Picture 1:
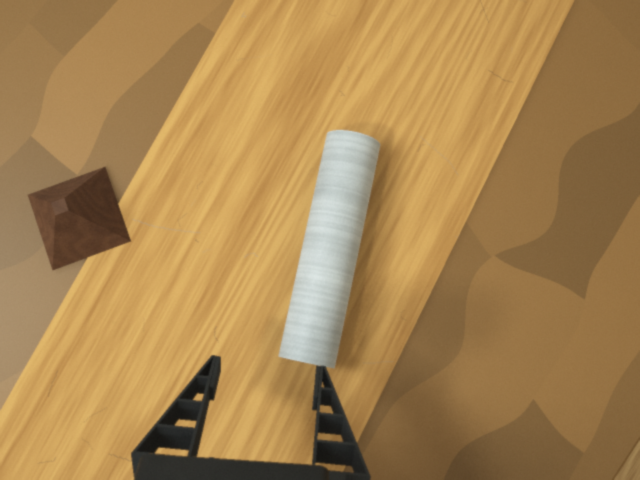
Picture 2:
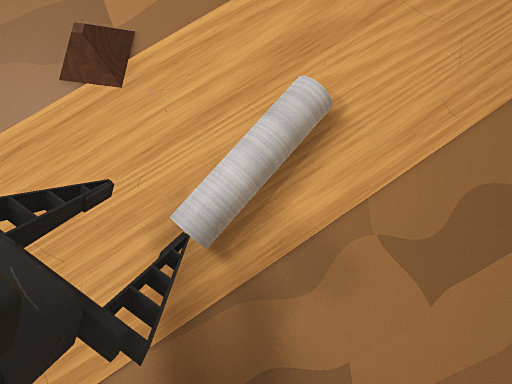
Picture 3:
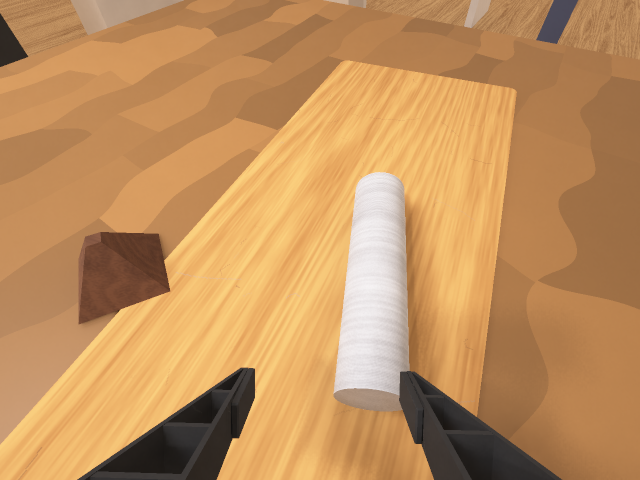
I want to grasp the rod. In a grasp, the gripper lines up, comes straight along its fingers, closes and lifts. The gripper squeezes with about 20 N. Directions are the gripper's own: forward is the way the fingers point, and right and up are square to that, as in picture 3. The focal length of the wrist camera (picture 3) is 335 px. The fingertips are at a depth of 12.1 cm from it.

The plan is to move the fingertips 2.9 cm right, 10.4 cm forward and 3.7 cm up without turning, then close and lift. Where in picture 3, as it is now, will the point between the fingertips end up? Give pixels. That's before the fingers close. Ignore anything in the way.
(372, 248)

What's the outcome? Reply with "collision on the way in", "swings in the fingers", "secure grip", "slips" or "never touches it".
secure grip

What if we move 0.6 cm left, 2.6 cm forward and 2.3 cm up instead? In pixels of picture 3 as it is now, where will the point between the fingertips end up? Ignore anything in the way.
(313, 300)

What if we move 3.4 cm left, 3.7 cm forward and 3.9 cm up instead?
(254, 259)

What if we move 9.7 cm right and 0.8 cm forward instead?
(585, 379)

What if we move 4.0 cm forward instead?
(327, 340)
